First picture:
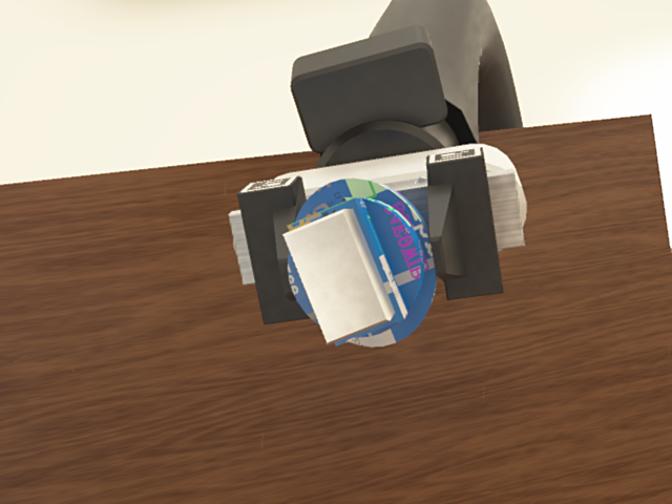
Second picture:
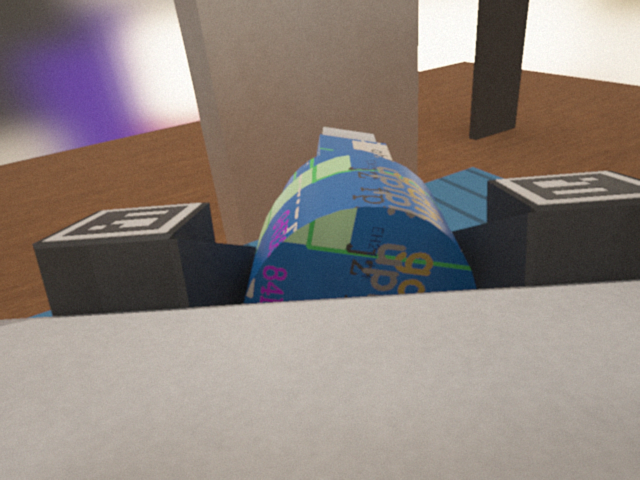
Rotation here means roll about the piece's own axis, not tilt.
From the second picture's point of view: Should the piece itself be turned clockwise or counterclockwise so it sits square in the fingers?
counterclockwise
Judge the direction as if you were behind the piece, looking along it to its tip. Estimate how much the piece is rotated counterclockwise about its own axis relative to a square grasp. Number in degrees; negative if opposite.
-14
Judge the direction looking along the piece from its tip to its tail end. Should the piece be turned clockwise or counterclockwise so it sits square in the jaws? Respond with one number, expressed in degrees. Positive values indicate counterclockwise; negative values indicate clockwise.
-14
